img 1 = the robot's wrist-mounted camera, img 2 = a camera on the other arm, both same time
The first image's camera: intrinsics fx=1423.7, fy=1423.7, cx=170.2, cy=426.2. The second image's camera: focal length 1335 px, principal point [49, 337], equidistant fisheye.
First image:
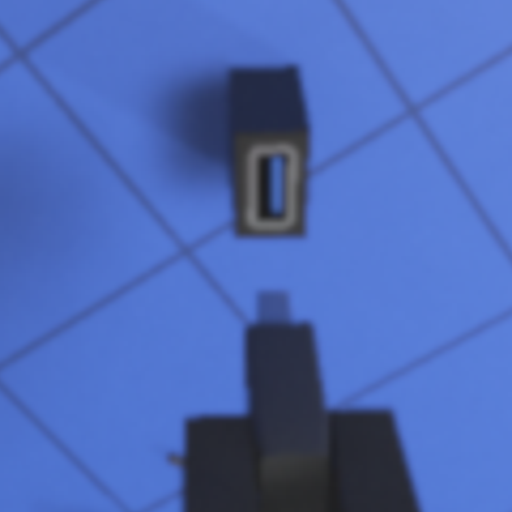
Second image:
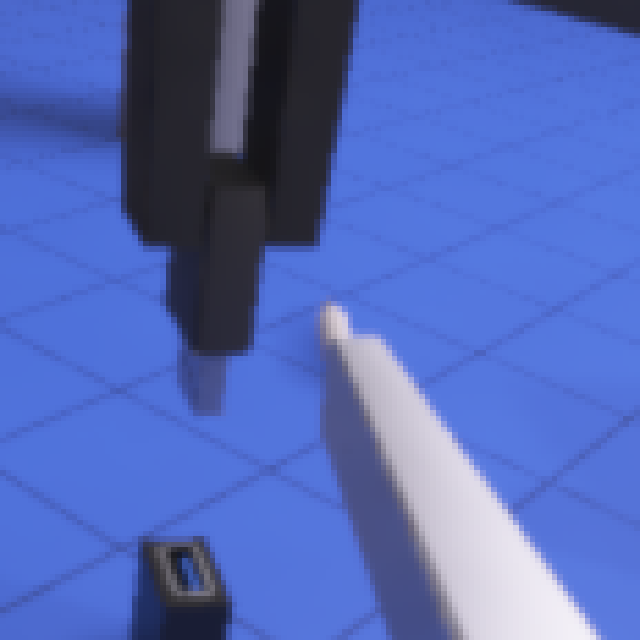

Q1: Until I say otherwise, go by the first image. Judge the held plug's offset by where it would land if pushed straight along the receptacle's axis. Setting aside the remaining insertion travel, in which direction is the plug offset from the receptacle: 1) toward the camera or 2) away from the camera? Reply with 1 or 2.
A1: 2
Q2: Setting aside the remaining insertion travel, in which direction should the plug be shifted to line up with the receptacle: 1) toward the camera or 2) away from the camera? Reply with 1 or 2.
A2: 1
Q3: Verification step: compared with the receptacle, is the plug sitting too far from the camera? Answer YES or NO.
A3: YES
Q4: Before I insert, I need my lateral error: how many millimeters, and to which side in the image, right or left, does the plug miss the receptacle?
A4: 2.5 mm, left
